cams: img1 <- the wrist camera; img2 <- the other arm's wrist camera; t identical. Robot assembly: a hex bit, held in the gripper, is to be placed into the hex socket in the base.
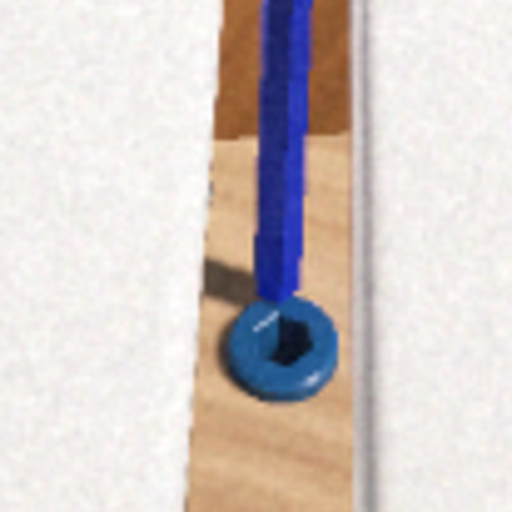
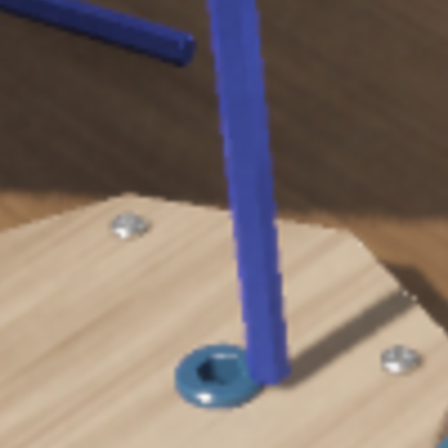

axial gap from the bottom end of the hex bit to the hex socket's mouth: 0.2 mm
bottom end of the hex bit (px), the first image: (276, 284)
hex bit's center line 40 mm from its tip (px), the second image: (235, 39)
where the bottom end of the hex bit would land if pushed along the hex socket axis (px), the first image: (276, 286)
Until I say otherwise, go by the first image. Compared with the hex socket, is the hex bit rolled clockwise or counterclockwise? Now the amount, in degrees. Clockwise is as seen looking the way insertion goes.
counterclockwise, 1°
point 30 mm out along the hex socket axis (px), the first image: (283, 38)
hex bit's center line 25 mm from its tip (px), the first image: (285, 49)
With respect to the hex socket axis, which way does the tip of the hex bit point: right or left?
left
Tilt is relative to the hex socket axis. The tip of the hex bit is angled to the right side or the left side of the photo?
It is angled to the left side.
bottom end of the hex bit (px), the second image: (269, 374)
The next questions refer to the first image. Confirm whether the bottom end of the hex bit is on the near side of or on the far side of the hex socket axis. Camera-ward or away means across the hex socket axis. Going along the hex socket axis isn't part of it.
far side
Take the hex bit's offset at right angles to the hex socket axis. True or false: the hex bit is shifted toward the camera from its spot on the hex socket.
False
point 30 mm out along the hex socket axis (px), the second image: (206, 122)
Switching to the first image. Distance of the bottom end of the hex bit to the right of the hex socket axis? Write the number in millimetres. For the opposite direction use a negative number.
-0.5
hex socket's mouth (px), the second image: (220, 369)
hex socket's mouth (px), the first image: (282, 338)
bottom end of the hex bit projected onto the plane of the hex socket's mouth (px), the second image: (269, 376)
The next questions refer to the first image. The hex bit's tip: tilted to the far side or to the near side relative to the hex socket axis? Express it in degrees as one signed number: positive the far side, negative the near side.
2
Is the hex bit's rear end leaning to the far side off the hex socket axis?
no
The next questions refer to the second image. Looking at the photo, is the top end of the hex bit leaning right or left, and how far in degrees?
Left, 3°
